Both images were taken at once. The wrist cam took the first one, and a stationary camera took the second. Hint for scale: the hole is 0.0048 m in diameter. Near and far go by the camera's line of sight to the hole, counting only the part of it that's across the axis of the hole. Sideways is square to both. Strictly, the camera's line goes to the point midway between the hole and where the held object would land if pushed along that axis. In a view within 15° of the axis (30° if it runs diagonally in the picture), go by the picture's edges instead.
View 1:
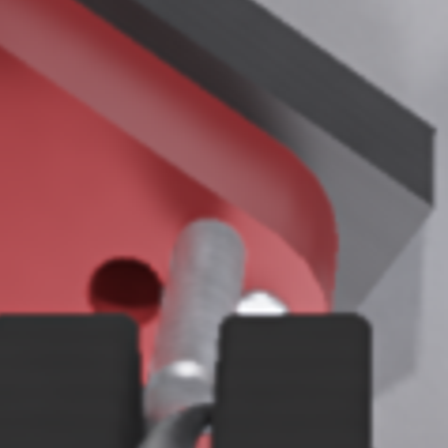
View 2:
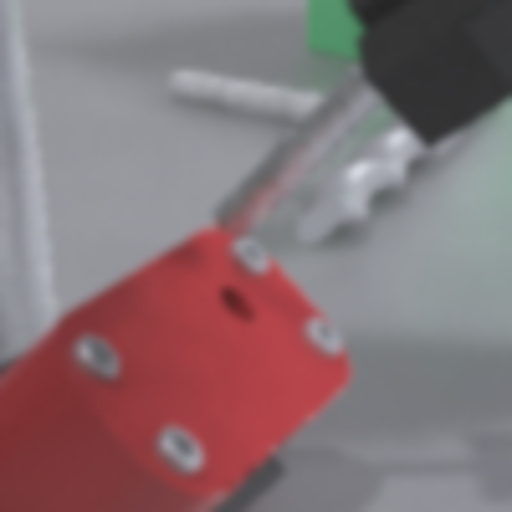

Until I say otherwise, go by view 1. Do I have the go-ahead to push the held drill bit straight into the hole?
No. Shift the held drill bit 0.0044 m to the left and 0.0056 m further from the camera. Then push it straight in.
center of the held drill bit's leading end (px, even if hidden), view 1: (209, 252)
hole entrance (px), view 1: (125, 293)
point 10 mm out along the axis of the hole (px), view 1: (109, 351)
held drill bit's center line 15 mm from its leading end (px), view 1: (194, 341)
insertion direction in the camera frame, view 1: [0.02, -0.37, 0.93]
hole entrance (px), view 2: (238, 304)
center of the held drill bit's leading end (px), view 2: (227, 226)
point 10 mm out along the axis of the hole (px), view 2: (300, 244)
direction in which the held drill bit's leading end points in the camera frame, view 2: [-0.64, 0.65, 0.41]
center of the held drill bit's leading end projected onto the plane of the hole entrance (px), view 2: (202, 251)
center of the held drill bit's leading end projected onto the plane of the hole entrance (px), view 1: (214, 230)
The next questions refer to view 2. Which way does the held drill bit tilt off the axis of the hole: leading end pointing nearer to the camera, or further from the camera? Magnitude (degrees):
1° nearer
